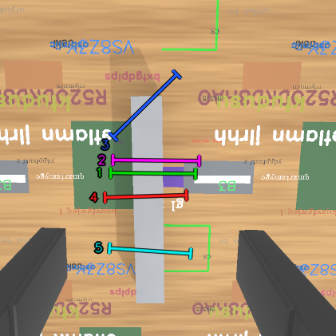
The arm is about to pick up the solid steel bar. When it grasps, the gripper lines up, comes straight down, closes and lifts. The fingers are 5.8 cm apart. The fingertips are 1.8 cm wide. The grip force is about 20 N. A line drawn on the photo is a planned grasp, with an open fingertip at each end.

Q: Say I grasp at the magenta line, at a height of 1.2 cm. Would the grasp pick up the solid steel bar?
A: Yes.
